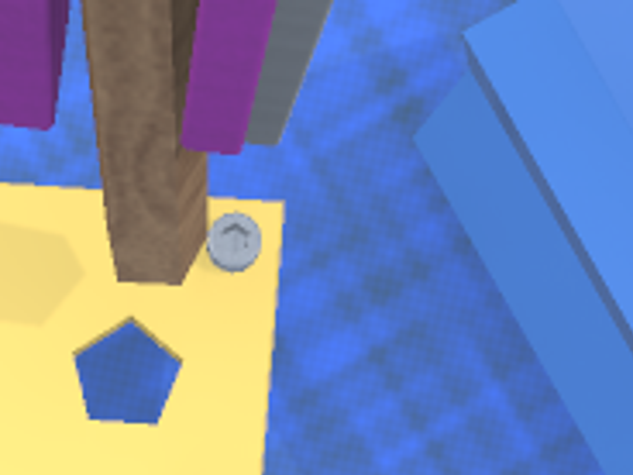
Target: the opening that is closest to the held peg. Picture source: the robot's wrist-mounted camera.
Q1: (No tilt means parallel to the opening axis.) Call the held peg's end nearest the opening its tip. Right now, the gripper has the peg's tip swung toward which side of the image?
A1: Right

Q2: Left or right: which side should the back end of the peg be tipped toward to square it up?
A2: Right
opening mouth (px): (126, 374)

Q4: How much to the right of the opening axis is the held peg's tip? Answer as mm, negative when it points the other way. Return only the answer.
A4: +2.2
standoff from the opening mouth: 9.5 mm
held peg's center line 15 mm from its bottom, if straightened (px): (161, 173)
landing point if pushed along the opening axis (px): (151, 284)

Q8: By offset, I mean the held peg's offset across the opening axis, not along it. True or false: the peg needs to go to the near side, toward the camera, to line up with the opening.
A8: True

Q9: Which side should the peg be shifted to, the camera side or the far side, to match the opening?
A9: The camera side, 10.4 mm.

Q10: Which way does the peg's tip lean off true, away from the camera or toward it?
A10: Toward

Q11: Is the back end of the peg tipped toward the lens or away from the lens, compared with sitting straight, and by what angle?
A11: Away from the lens, 16.3°
